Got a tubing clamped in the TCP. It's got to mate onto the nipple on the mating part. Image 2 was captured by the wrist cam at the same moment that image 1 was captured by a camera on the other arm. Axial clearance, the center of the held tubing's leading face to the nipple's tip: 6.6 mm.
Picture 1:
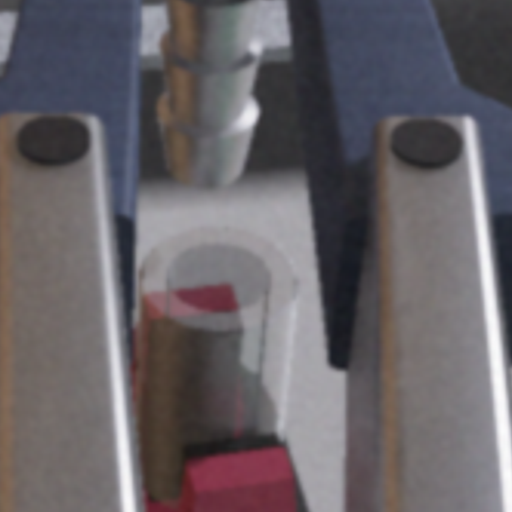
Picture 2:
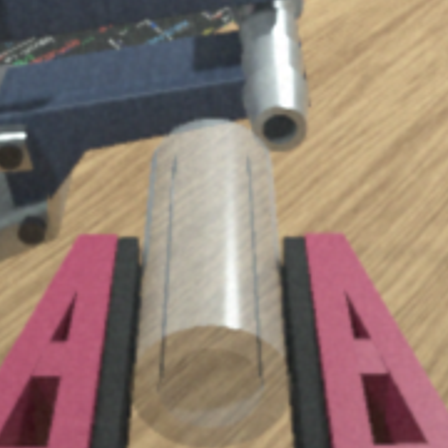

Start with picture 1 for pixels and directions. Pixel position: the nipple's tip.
(204, 164)
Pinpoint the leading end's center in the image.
(218, 276)
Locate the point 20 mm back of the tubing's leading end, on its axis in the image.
(209, 416)
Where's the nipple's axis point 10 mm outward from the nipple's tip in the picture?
(200, 241)
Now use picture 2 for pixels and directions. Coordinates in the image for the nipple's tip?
(279, 129)
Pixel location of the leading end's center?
(211, 168)
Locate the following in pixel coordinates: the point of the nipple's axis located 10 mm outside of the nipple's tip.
(286, 187)
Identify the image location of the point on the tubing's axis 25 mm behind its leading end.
(211, 365)
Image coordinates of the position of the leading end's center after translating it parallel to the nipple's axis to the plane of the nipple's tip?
(211, 131)
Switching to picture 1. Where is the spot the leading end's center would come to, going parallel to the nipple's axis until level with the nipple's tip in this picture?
(221, 225)
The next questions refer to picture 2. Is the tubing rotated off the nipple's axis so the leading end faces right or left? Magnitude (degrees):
0 degrees
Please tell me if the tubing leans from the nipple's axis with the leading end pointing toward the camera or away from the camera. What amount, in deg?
0 degrees
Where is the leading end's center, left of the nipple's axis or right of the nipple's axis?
left
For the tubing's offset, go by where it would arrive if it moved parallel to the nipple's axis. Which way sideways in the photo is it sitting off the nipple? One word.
left
